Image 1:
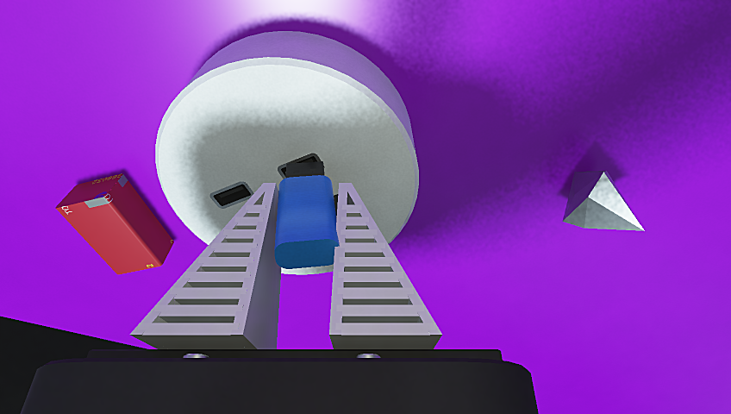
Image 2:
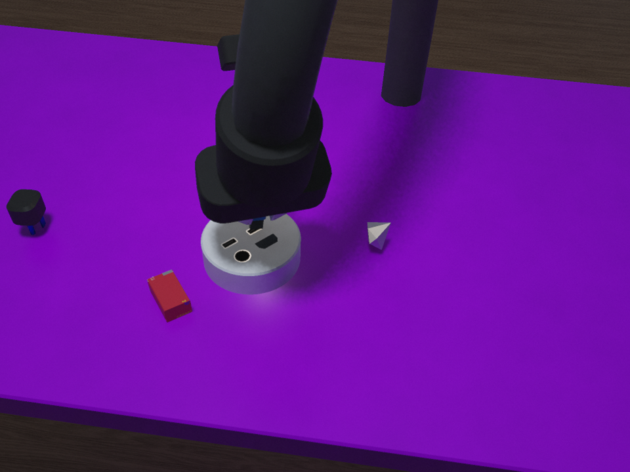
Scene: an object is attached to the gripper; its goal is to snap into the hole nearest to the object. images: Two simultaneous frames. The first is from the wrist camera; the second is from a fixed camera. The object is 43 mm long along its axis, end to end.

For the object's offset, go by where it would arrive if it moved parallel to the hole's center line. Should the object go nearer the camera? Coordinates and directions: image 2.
Yes

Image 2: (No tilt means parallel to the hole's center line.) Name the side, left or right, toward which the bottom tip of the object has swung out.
left

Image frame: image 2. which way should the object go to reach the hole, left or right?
left

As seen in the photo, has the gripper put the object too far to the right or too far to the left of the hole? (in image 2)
It has put it too far to the right.

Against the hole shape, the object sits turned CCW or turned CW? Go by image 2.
CW

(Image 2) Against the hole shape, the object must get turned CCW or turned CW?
CCW

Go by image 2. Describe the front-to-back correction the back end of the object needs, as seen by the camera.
Leaning toward the camera

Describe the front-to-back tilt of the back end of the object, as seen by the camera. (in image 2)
Leaning away from the camera
